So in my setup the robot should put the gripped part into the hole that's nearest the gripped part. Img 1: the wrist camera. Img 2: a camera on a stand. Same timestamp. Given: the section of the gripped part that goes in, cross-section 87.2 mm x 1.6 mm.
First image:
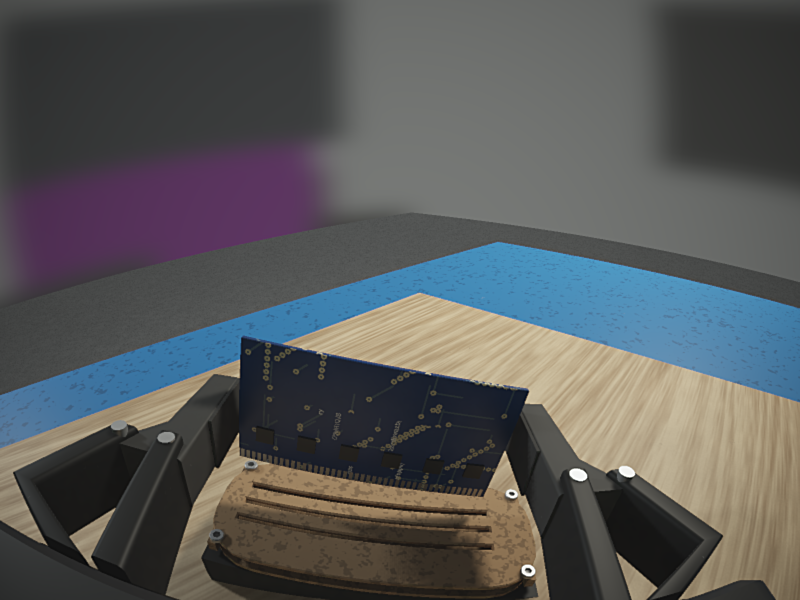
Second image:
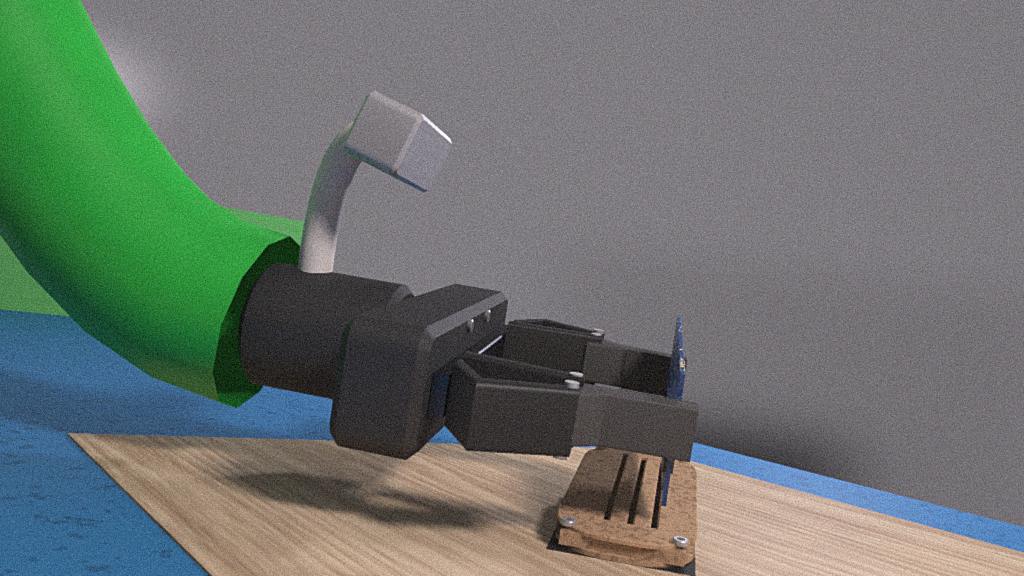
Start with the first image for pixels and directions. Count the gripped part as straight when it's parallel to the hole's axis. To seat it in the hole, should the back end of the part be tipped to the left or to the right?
left
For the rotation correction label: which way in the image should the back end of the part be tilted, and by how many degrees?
Left, 6°
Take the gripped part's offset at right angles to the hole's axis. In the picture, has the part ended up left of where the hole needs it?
Yes
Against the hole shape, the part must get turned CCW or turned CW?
CW
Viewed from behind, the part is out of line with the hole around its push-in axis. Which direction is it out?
Counterclockwise
